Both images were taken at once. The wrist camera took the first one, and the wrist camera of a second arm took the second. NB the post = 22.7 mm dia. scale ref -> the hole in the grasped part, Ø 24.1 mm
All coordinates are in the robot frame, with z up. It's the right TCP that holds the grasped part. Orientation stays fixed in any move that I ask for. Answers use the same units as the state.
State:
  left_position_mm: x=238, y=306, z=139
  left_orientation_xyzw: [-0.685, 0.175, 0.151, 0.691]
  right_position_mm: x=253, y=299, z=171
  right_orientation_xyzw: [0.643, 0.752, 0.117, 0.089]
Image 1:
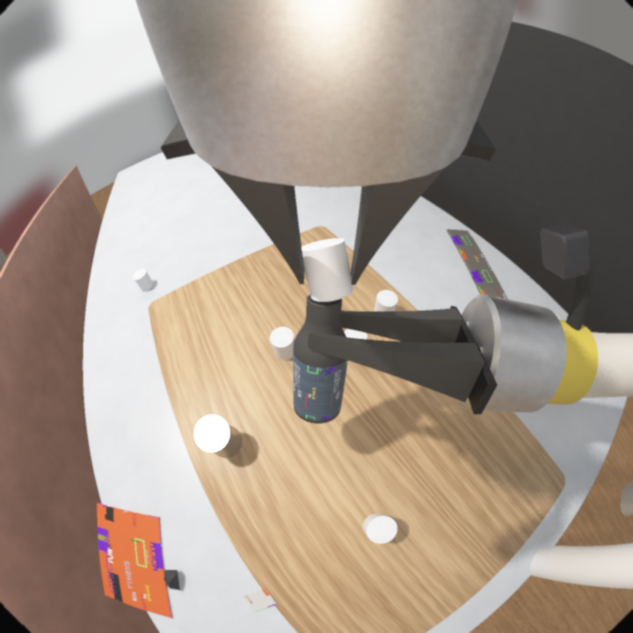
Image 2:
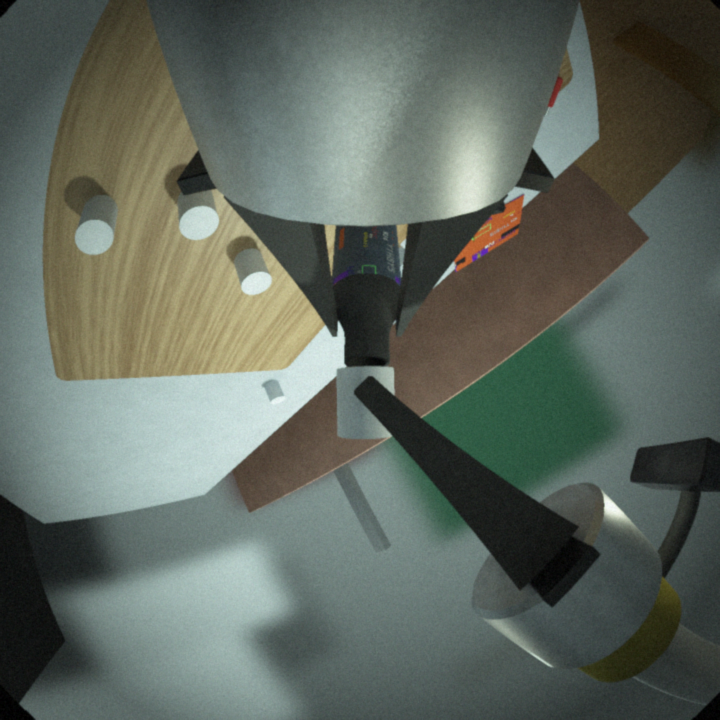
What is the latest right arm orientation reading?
[0.643, 0.752, 0.117, 0.089]
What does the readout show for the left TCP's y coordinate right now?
306 mm
